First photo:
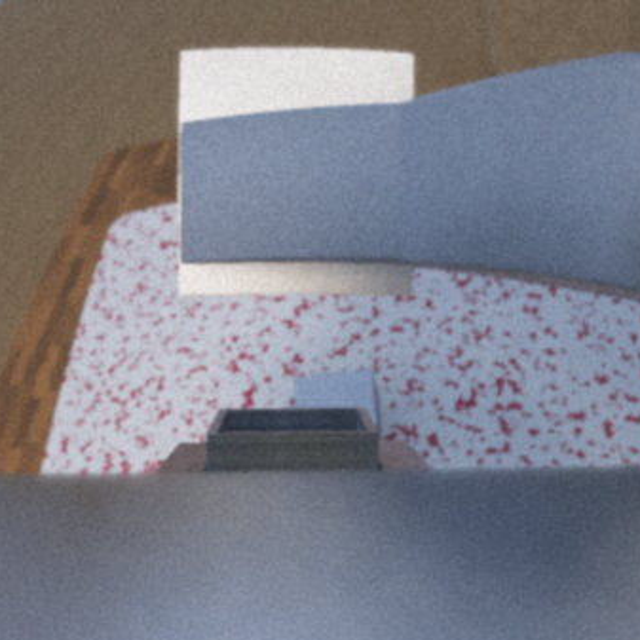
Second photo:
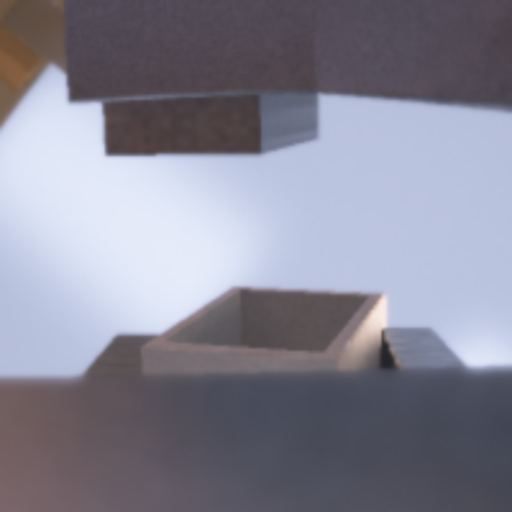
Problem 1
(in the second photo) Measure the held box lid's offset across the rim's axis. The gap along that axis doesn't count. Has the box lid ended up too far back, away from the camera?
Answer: No
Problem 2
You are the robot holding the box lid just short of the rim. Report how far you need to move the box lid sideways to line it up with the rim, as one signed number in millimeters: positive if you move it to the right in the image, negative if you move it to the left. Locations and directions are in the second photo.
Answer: -6 mm
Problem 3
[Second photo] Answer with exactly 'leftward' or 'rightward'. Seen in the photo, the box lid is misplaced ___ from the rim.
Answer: rightward
